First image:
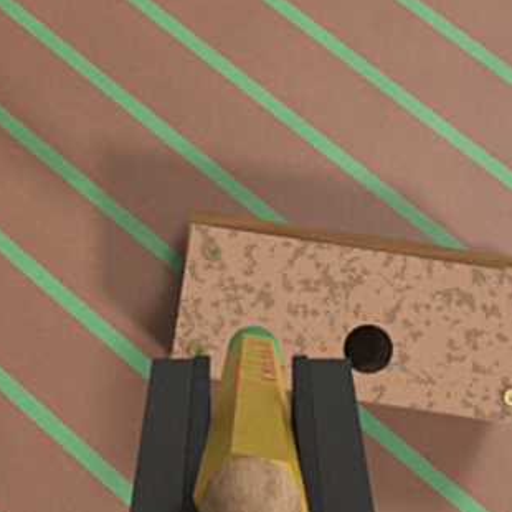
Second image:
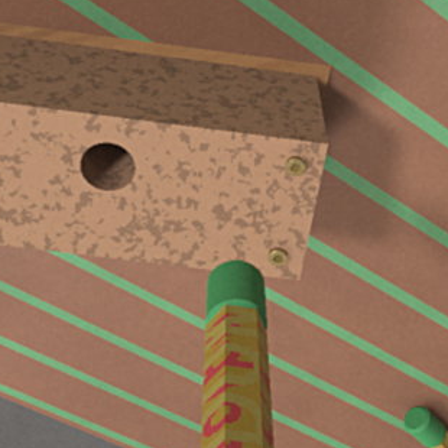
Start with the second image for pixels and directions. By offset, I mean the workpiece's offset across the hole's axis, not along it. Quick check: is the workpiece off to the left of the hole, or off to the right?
It's off to the right.

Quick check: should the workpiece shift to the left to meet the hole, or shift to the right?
It should shift to the left.

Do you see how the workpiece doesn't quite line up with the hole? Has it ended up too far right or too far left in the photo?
It's ended up too far right.

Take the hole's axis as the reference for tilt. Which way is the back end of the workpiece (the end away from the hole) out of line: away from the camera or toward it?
Toward it
